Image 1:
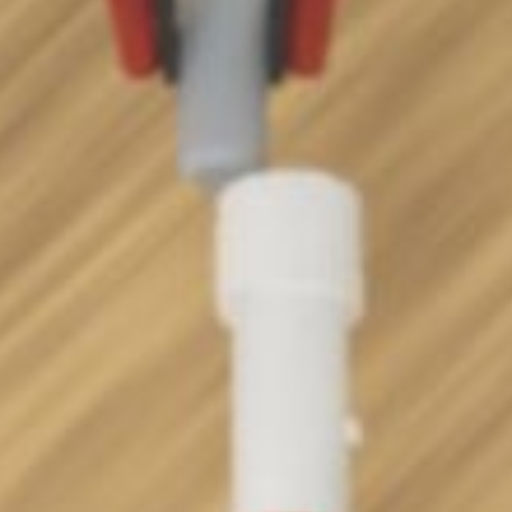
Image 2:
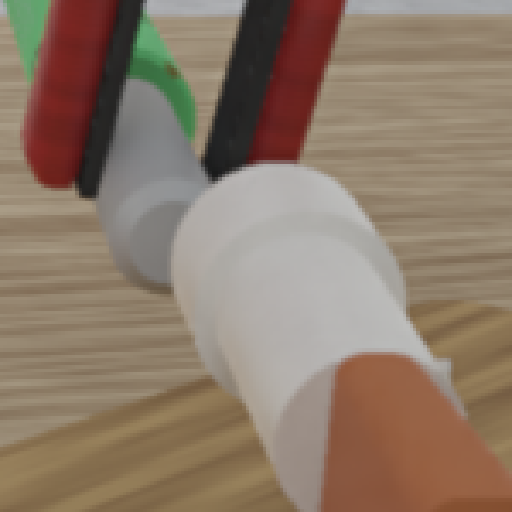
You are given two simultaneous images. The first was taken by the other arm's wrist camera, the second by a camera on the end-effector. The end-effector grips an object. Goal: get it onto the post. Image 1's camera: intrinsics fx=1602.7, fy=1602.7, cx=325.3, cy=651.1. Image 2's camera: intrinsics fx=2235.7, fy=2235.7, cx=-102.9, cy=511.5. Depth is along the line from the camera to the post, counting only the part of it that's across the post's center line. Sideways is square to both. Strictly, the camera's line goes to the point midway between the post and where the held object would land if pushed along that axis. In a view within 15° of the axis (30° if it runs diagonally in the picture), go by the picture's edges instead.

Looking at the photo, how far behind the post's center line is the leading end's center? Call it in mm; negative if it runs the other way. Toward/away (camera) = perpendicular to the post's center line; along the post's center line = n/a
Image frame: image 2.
3
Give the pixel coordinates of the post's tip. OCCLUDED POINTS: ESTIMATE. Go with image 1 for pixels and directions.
(222, 179)
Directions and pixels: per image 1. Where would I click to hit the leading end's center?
(289, 202)
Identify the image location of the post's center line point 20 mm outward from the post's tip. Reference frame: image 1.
(221, 374)
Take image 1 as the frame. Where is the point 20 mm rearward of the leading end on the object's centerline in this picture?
(290, 398)
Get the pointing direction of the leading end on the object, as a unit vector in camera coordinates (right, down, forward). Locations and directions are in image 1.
[-0.01, -0.98, 0.17]
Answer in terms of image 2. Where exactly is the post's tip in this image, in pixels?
(172, 243)
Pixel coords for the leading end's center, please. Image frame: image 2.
(269, 259)
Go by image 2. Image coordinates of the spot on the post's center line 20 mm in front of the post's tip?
(214, 341)
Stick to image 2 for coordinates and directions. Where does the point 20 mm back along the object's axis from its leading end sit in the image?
(325, 361)
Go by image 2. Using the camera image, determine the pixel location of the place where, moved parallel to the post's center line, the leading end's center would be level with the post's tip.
(263, 248)
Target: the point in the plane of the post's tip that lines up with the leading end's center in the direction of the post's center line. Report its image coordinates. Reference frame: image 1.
(289, 177)
